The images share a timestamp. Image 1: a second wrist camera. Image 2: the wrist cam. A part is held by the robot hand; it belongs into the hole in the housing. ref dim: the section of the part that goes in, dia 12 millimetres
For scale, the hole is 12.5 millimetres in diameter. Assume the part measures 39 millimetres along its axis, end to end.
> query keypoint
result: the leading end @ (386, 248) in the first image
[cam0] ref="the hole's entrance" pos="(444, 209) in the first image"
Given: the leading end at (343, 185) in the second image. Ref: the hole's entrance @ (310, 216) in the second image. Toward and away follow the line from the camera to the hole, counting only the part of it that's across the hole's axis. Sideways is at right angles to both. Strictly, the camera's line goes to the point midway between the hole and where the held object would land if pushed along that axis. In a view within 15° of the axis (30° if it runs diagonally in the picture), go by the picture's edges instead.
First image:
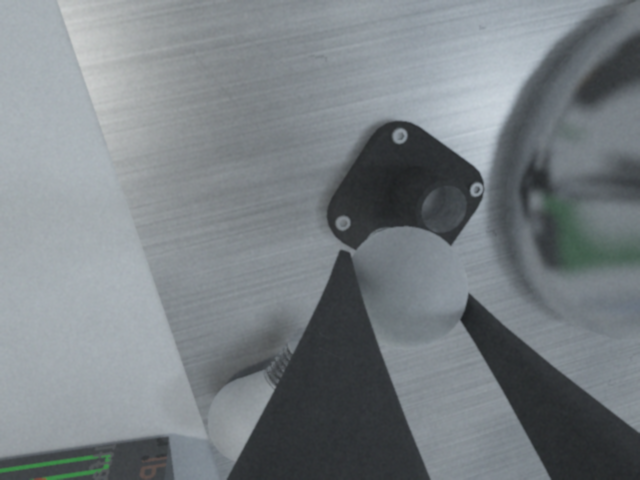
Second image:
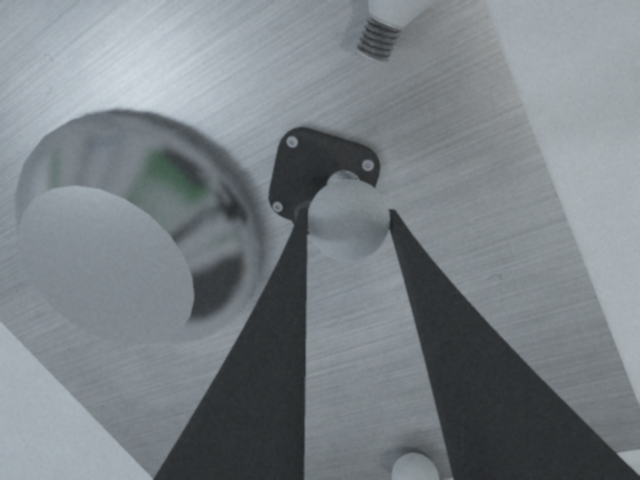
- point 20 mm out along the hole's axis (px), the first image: (485, 233)
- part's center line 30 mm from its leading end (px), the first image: (407, 293)
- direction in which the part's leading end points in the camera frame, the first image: [0.00, -0.28, 0.96]
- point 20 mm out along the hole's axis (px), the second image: (298, 243)
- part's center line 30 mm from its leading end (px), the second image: (349, 225)
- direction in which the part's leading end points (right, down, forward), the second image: [-0.01, -0.49, 0.87]
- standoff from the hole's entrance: 1.3 mm
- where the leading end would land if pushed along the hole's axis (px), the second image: (343, 184)
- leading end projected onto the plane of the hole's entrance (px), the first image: (384, 247)
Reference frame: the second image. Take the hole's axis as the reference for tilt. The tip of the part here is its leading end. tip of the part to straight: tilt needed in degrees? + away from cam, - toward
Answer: -5°
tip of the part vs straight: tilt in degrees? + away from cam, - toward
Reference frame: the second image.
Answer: +5°
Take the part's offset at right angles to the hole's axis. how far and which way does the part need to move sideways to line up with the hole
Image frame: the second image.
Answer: 6.3 mm left
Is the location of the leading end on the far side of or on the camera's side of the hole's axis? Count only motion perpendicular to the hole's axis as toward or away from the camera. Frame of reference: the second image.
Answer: camera's side
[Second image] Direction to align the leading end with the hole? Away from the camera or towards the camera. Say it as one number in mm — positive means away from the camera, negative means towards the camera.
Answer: +17.2
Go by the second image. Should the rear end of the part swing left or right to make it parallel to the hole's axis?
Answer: left
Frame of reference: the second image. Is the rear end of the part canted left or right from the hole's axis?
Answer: right
